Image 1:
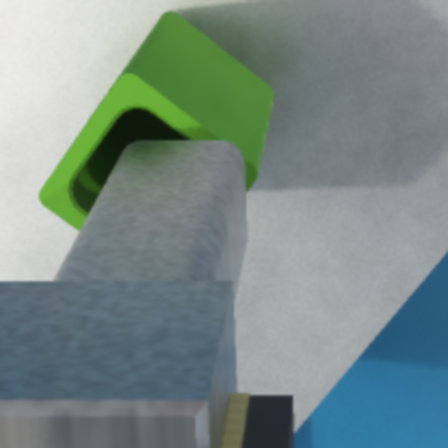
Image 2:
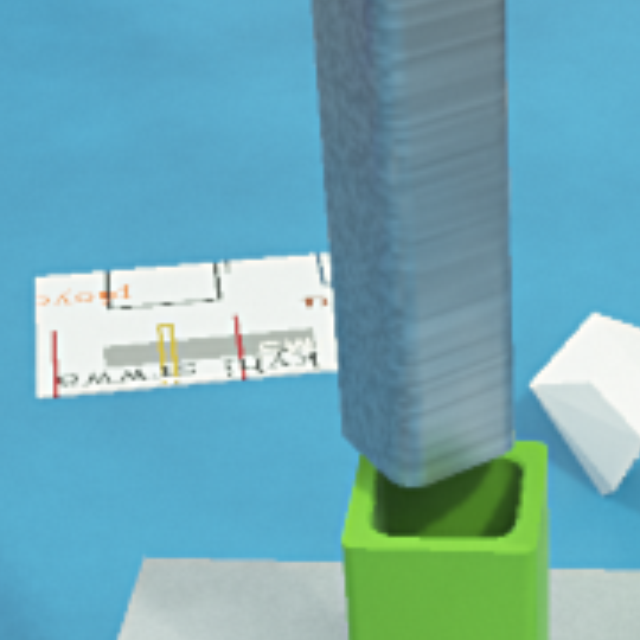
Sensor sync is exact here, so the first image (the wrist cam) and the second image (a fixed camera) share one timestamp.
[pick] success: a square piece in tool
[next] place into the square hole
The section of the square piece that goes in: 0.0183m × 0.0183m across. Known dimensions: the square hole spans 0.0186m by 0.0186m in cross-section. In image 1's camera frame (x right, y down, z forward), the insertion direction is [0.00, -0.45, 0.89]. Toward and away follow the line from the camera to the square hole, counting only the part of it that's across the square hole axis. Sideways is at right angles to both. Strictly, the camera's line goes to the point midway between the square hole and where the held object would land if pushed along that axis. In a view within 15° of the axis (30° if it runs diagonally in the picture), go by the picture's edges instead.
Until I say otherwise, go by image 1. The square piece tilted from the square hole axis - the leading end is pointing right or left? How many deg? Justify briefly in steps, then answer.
Leading end at [184, 201]
50 mm back along its center line: [143, 317]
If it were straight, that would be at [143, 317]
The difference has a component of 0.0 px left
At about 8.55 px/mm, that's 0.0 / 8.55 = 0.0 mm
Its tail end leans asin(0.0 / 50) = 0° that way
So: 0°
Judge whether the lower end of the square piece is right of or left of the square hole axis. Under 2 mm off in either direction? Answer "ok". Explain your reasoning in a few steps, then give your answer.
Leading end at [184, 201], square hole at [147, 185]
Gap along the axis ≈ 5.3 mm
Pushed straight in, it lands at [187, 192]
Its miss has a component of 39.6 px right
Scale that way ≈ 6.74 px/mm
Offset = 39.6 / 6.74 = 5.9 mm
So: right
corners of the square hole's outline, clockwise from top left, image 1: [131, 98], [234, 175], [162, 268], [62, 195]
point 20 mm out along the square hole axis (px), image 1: [130, 223]
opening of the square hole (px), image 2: [447, 492]
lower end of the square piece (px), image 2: [428, 436]
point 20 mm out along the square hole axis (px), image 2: [442, 365]
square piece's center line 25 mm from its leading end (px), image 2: [420, 273]
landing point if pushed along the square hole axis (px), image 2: [429, 468]
